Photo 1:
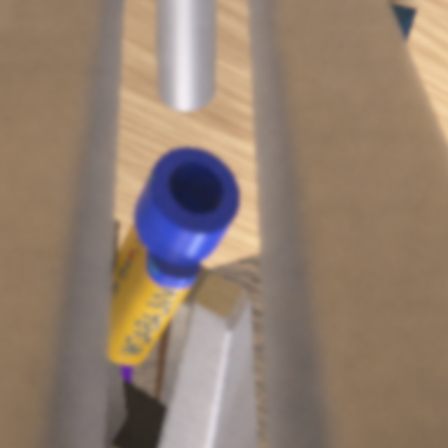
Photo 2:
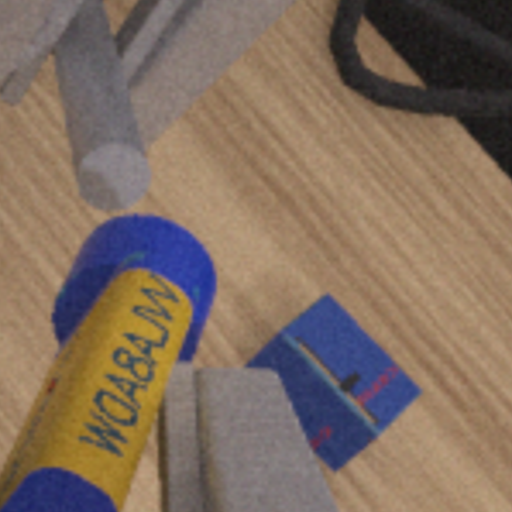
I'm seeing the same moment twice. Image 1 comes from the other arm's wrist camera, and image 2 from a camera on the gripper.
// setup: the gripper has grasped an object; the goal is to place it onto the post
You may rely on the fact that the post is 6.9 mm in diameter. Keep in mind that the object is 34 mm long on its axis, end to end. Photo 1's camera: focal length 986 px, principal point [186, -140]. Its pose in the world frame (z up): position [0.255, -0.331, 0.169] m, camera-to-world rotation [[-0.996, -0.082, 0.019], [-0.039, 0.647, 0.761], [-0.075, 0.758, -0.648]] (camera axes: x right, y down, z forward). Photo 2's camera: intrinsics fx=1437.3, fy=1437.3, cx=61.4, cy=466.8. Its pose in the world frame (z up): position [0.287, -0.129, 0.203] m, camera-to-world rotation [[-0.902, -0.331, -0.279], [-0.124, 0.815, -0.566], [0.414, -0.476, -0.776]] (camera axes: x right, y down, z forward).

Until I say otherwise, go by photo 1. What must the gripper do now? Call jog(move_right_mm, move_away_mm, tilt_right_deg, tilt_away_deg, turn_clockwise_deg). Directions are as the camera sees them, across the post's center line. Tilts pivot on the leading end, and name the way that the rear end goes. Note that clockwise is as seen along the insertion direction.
jog(-1.2, -0.1, 17, -11, 0)
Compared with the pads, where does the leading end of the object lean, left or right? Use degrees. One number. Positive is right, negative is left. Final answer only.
+14
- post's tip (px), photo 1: [186, 89]
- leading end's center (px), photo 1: [196, 187]
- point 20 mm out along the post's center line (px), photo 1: [186, 210]
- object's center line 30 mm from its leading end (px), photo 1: [135, 295]
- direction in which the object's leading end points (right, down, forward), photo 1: [0.28, -0.72, -0.63]
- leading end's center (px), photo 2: [146, 275]
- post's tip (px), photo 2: [113, 178]
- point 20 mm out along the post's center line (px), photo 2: [140, 293]
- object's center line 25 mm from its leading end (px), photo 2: [68, 461]
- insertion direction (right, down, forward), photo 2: [-0.08, -0.62, 0.78]
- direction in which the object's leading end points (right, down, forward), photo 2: [0.26, -0.63, 0.73]
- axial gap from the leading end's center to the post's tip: 16.1 mm
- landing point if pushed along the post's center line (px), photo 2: [124, 184]
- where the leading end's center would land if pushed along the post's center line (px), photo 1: [196, 89]
